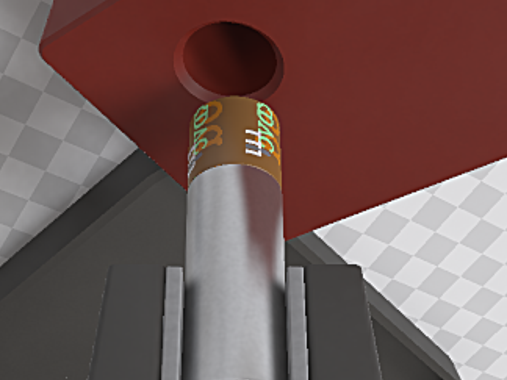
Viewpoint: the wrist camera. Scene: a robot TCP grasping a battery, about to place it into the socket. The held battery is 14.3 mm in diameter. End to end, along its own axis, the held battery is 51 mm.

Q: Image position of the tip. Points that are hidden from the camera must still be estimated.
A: [234, 127]
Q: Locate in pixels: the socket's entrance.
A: [228, 66]
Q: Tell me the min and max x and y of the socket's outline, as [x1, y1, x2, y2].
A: [181, 27, 275, 101]
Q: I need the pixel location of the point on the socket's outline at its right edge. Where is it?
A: [275, 73]
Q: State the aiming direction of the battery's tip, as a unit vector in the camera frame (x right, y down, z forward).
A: [0.00, -0.85, 0.53]
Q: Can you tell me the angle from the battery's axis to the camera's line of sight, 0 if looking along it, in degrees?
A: 46 degrees
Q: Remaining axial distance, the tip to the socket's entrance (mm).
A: 7.1 mm
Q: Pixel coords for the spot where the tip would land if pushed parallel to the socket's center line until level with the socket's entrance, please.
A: [239, 96]
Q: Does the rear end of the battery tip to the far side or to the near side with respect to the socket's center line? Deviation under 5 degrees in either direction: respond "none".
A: none
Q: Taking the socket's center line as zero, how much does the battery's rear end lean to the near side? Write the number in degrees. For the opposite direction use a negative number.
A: 0
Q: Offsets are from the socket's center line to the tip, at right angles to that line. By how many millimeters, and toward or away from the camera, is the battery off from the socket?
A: 5.9 mm away from the camera.
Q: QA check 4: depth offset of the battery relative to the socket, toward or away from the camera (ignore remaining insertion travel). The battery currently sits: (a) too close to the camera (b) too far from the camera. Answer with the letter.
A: b
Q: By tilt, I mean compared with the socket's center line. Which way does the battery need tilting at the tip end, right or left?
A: Right
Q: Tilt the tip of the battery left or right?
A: Right
